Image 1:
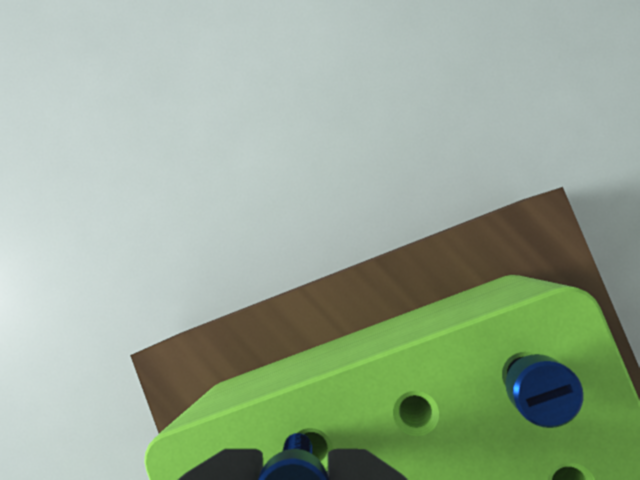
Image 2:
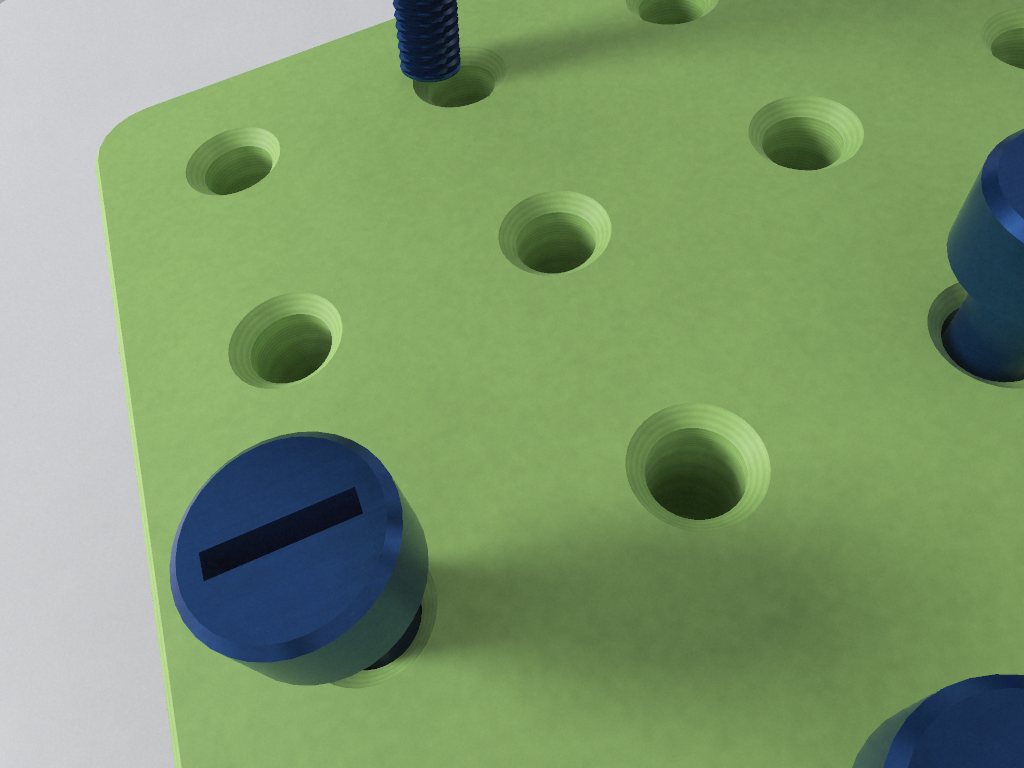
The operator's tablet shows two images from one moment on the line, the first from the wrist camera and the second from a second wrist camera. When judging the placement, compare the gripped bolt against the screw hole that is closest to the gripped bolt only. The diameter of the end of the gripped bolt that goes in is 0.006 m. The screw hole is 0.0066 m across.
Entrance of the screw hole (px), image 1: (311, 450)
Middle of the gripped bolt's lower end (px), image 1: (297, 447)
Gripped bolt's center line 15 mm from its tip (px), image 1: (295, 469)
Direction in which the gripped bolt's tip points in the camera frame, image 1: [-0.01, 0.16, 0.99]
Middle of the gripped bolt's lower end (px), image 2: (430, 68)
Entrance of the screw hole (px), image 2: (459, 75)
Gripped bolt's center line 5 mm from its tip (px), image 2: (426, 15)
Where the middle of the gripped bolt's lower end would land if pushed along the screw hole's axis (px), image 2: (432, 74)
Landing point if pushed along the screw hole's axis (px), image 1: (298, 445)
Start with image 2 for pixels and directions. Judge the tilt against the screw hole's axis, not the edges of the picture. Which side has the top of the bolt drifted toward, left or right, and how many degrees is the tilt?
Right, 9°
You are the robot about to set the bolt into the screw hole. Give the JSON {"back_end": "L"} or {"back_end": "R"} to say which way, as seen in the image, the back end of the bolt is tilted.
{"back_end": "R"}
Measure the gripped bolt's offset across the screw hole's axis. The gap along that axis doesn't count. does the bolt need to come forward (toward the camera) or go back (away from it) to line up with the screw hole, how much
forward, 1.2 mm
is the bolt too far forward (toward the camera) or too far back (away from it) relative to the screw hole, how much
too far back, 1.2 mm
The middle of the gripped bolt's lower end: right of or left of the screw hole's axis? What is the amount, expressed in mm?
2.5 mm left
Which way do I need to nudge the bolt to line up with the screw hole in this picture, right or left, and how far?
Right, 2.5 mm
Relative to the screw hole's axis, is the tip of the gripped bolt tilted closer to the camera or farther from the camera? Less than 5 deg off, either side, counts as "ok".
Closer
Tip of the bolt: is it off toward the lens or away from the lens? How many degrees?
Toward the lens, 7°
